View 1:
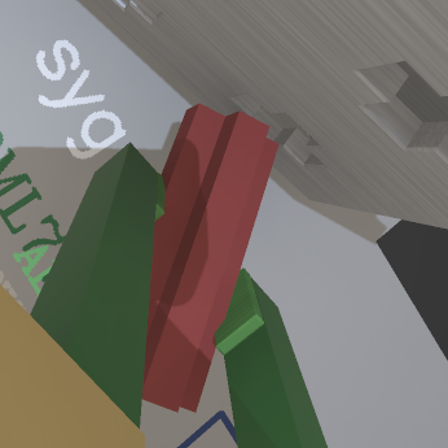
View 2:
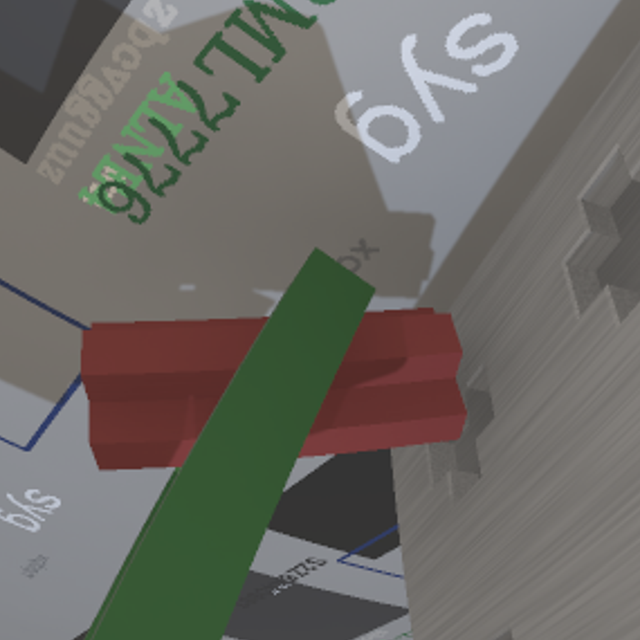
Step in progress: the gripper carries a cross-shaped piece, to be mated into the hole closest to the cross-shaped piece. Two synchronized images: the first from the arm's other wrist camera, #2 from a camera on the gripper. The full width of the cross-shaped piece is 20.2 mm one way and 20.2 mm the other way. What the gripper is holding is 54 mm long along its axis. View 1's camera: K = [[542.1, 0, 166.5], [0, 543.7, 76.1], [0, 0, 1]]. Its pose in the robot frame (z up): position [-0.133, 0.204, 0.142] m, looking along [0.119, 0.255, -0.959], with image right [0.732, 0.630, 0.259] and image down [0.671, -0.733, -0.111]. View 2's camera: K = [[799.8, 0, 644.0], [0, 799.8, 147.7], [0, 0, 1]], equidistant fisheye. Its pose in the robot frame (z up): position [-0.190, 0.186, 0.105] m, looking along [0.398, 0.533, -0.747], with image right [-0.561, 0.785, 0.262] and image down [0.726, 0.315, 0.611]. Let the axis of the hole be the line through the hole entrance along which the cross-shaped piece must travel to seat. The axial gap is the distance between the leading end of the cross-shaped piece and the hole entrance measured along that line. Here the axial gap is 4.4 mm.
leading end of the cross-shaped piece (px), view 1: (232, 126)
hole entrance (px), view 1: (277, 131)
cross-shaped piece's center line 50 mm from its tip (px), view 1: (147, 368)
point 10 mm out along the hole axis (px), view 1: (249, 168)
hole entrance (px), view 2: (456, 428)
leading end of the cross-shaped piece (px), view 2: (445, 371)
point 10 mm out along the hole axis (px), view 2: (397, 417)
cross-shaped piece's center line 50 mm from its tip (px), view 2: (117, 394)
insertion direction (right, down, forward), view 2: [0.79, 0.31, 0.53]
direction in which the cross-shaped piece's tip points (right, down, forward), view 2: [0.85, 0.00, 0.52]
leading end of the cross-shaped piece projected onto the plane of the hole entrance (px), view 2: (470, 377)
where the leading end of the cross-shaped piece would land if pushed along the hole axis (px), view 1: (244, 111)
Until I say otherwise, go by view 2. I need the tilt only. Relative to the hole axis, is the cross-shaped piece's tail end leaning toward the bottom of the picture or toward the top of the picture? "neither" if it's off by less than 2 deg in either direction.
down
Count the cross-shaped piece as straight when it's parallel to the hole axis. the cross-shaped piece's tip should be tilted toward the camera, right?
no
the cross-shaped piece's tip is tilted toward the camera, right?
yes
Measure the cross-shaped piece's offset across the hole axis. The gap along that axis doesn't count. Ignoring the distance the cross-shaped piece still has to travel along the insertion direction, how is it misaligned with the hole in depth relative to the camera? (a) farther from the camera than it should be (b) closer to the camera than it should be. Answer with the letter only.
b
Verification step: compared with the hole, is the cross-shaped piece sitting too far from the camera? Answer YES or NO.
NO
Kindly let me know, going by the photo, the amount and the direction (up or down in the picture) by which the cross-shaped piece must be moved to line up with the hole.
Down, 8.5 mm
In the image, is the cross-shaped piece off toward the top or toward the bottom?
Top
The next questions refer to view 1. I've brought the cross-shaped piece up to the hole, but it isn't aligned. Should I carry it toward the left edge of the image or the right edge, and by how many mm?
The right edge, 8.2 mm
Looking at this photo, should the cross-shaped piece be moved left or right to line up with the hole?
It should be moved right.
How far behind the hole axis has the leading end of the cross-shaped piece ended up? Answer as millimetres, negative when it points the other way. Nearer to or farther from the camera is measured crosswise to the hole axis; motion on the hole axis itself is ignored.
3.0
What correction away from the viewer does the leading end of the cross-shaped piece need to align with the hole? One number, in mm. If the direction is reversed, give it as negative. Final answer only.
-3.0
